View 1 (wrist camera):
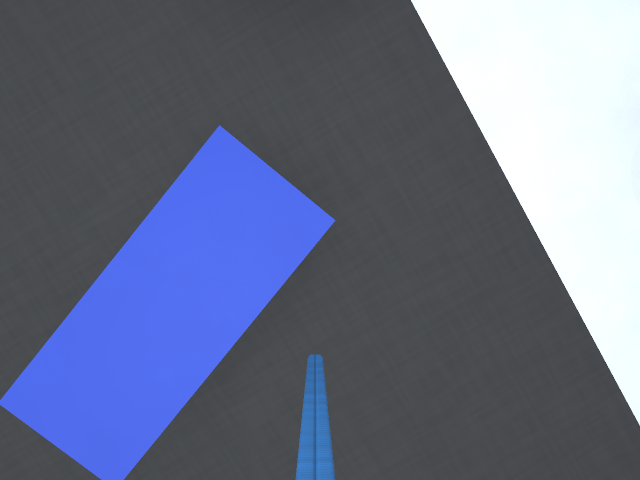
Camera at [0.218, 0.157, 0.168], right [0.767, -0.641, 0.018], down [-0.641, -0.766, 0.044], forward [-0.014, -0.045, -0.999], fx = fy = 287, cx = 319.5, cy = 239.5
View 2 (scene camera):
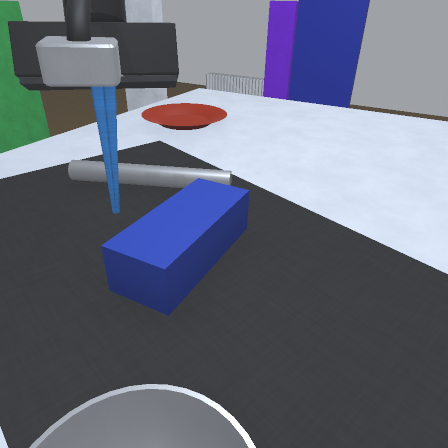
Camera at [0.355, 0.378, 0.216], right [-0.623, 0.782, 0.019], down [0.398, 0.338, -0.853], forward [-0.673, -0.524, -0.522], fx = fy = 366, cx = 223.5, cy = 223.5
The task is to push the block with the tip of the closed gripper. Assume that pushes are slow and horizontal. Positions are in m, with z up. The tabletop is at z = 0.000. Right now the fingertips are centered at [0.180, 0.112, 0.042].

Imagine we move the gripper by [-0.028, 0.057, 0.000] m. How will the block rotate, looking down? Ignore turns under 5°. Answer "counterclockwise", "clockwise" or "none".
counterclockwise
